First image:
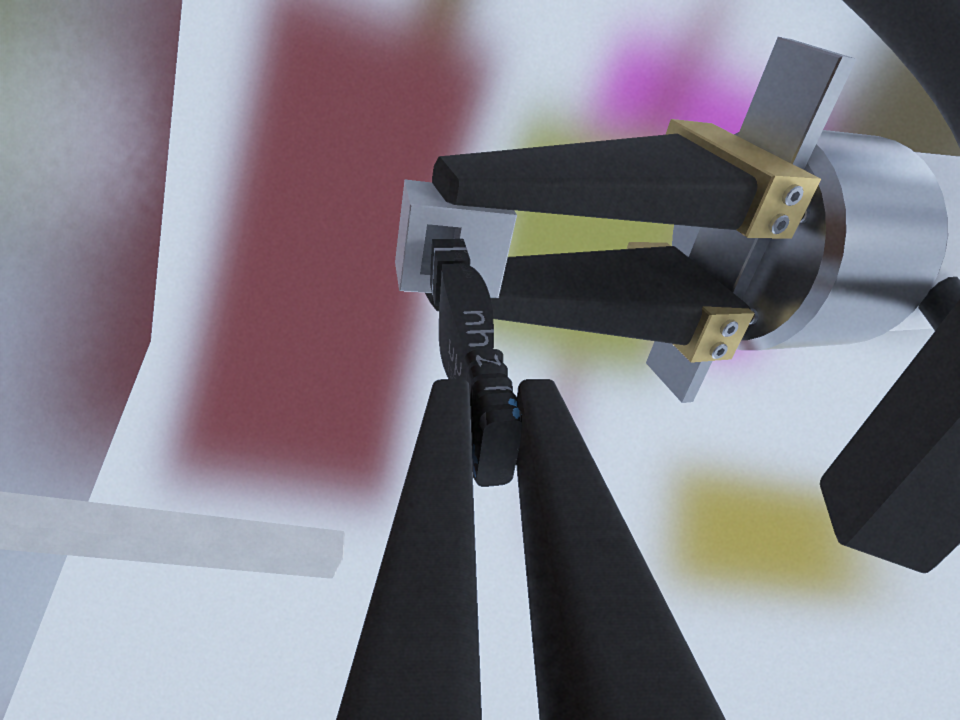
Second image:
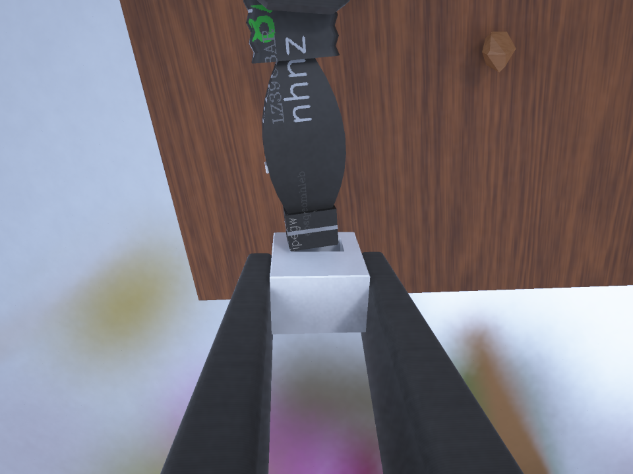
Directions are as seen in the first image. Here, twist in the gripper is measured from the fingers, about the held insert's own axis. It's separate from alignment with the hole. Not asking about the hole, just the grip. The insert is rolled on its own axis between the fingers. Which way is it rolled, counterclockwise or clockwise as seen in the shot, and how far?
Clockwise, 4°

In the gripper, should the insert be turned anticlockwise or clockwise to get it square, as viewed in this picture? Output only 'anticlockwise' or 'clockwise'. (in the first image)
anticlockwise

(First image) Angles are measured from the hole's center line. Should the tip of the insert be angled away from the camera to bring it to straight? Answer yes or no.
yes

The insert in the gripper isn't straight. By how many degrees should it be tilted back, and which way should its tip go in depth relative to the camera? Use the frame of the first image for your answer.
6°, tip away from the camera

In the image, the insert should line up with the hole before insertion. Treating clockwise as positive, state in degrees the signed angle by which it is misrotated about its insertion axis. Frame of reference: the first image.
-6°

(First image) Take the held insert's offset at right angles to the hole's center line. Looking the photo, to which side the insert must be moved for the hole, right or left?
Left

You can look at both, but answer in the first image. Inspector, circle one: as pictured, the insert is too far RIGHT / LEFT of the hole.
Right

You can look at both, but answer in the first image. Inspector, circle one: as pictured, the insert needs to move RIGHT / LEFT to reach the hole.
Left

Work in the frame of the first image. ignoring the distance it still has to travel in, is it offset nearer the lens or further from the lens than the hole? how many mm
further from the lens, 2.0 mm

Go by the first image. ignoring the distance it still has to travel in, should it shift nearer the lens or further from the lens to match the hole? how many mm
nearer the lens, 2.0 mm
